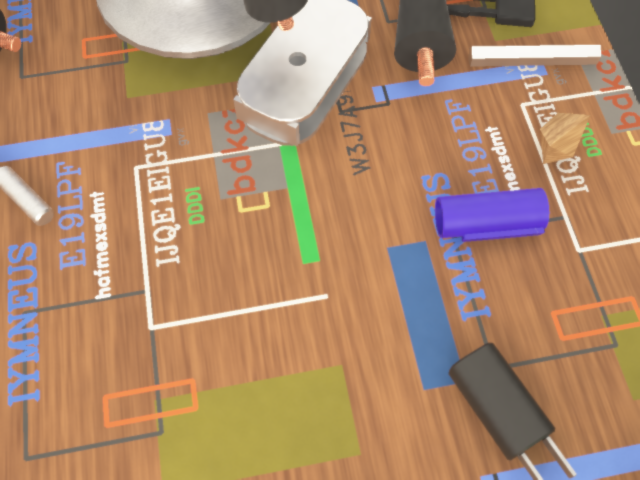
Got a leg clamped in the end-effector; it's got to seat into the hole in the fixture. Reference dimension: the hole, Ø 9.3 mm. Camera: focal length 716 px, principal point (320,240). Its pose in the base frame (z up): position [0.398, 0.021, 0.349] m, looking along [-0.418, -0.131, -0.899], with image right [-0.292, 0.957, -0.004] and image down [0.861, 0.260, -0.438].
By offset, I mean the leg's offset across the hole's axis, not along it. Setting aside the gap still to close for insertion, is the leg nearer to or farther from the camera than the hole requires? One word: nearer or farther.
farther

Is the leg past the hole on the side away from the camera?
Yes

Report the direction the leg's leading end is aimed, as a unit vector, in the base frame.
[-0.03, 0.19, -0.98]

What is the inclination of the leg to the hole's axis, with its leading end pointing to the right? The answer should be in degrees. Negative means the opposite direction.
11

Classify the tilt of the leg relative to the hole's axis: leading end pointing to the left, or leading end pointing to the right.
right

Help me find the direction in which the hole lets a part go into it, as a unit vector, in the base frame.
[0.00, 0.00, -1.00]

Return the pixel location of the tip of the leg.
(286,25)

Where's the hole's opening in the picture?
(297,58)

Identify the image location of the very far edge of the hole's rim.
(297,51)

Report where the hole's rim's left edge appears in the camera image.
(288,59)

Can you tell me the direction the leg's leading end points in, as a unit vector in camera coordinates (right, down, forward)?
[0.20, 0.45, 0.87]

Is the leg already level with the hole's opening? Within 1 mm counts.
no

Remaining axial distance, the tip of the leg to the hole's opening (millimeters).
15.1 mm

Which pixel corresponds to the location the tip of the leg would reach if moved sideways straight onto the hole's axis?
(296,38)

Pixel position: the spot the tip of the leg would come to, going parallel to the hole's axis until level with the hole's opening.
(288,46)
